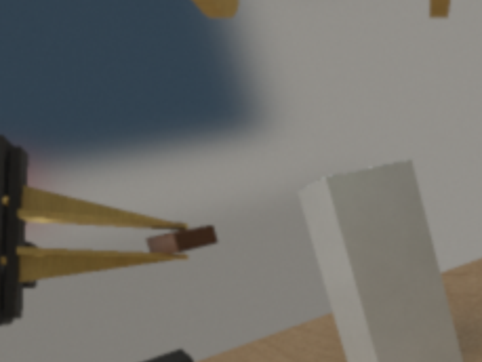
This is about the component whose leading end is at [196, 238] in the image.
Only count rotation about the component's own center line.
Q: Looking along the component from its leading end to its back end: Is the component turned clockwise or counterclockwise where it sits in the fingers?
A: counterclockwise

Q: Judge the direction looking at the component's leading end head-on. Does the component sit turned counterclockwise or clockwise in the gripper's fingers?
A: counterclockwise

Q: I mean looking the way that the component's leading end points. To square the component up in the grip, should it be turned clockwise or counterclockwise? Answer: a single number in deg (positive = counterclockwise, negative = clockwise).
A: 18.5

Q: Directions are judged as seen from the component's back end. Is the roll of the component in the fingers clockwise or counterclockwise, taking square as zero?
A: clockwise
